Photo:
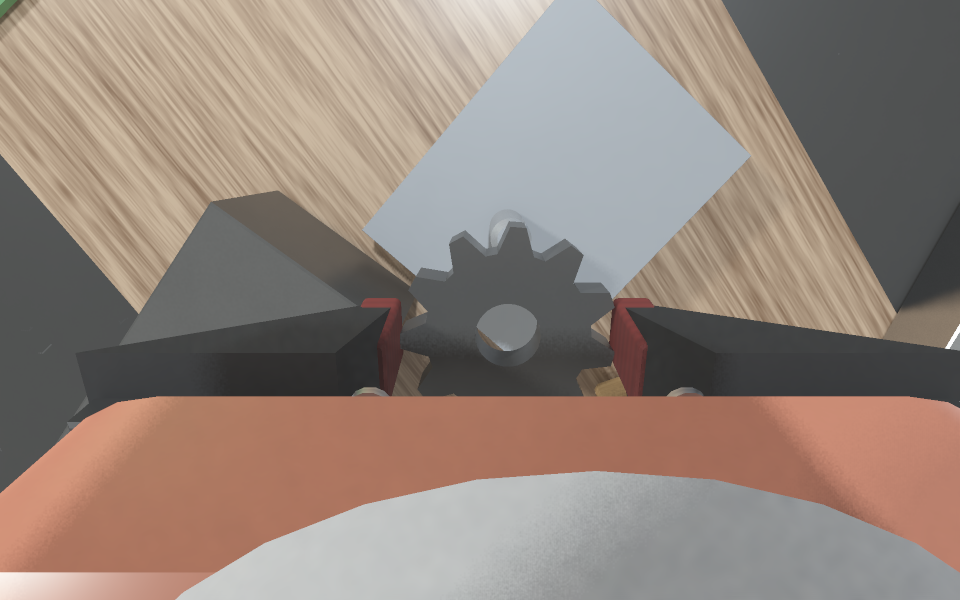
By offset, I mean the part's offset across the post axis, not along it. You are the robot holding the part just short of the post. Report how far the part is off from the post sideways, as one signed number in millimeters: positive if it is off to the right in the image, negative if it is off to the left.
-1.7 mm
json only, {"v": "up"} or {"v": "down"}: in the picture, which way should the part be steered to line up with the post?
{"v": "up"}
